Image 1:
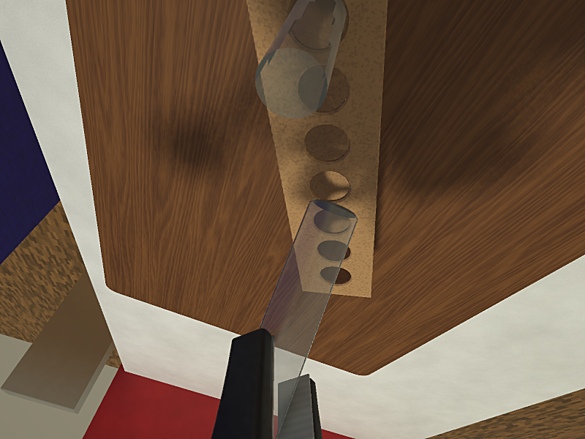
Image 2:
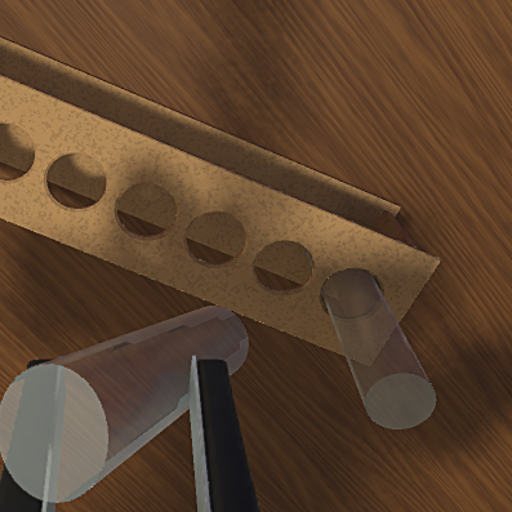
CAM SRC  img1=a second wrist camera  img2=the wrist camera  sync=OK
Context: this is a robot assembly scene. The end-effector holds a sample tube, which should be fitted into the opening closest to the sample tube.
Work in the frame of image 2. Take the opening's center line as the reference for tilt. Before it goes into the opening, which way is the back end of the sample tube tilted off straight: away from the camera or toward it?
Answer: The back end is tilted 30° toward the camera.

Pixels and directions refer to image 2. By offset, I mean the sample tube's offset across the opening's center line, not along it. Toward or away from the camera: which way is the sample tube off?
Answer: Away from the camera

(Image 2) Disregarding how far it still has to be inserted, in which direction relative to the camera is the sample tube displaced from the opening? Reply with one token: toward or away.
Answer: away

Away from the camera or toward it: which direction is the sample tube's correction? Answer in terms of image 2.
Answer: Toward the camera.

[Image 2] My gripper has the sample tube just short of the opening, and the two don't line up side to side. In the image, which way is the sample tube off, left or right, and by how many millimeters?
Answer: Left, 2.8 mm

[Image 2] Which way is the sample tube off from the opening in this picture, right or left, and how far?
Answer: Left, 2.8 mm

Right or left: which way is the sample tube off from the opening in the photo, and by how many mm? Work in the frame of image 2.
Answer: Left, 2.8 mm

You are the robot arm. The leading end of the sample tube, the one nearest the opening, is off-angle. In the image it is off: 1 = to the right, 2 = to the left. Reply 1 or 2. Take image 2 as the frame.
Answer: 1
